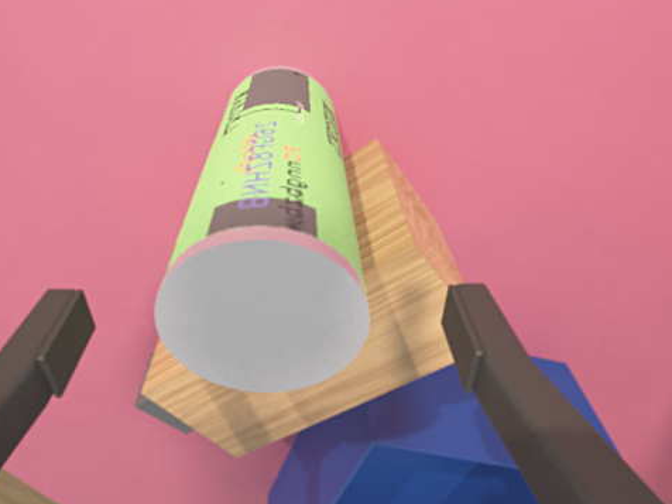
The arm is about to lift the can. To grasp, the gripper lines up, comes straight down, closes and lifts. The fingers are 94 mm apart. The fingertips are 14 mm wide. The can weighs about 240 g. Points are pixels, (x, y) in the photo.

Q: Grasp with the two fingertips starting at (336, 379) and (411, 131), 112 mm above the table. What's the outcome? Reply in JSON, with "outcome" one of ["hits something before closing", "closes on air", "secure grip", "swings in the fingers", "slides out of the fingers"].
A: {"outcome": "slides out of the fingers"}
